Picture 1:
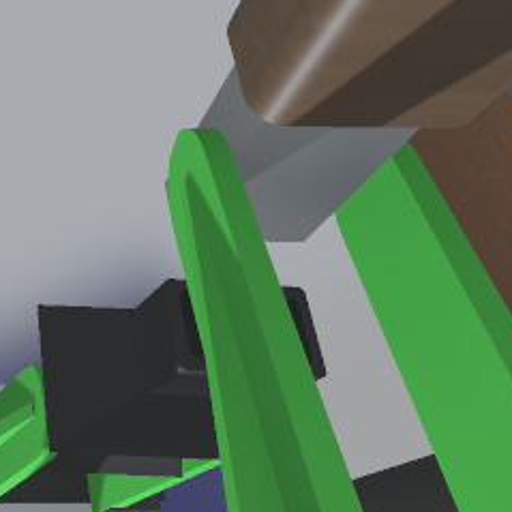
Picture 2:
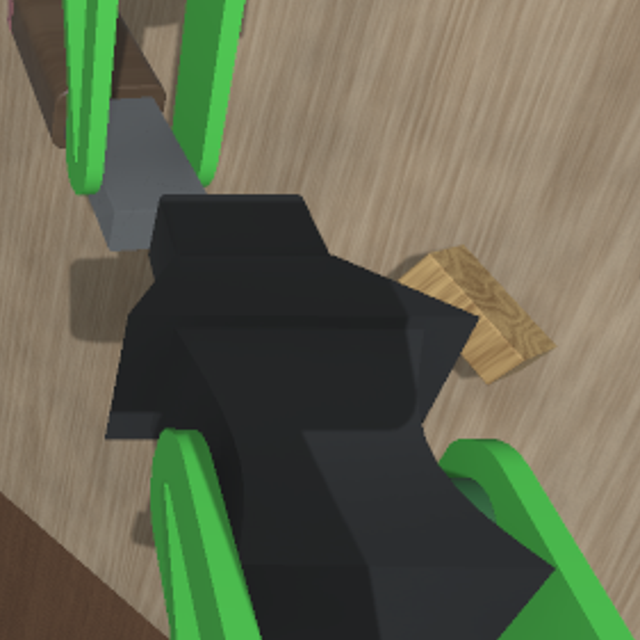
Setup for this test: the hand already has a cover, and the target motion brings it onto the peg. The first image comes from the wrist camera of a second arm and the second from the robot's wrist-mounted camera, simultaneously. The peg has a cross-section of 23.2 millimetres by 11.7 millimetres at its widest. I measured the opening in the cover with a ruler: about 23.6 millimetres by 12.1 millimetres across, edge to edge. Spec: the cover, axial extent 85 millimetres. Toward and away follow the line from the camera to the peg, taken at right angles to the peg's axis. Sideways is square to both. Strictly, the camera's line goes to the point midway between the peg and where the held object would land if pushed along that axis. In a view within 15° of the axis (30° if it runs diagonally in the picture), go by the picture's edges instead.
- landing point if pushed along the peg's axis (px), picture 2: (193, 173)
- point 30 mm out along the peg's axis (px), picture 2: (204, 319)
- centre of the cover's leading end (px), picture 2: (223, 226)
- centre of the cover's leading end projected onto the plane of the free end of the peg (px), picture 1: (281, 293)
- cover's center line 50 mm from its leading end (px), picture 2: (291, 418)
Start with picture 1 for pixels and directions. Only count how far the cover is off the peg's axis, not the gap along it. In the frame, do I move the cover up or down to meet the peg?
up
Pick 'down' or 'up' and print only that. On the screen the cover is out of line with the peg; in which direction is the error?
down
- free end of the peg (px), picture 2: (161, 228)
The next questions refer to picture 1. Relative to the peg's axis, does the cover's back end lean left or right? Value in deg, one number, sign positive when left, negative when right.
+7.0
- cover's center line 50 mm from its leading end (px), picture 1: (149, 388)
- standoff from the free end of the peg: 0.0190 m
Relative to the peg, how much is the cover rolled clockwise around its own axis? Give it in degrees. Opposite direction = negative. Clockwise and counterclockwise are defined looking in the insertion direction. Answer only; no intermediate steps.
-0.4
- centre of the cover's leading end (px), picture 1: (244, 326)
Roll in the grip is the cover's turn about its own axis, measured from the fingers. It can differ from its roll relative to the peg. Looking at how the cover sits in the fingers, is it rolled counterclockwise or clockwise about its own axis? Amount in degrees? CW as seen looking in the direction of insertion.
counterclockwise, 1.9°
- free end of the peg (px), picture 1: (234, 209)
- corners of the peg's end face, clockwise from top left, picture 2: (114, 211), (215, 204), (205, 245), (107, 251)
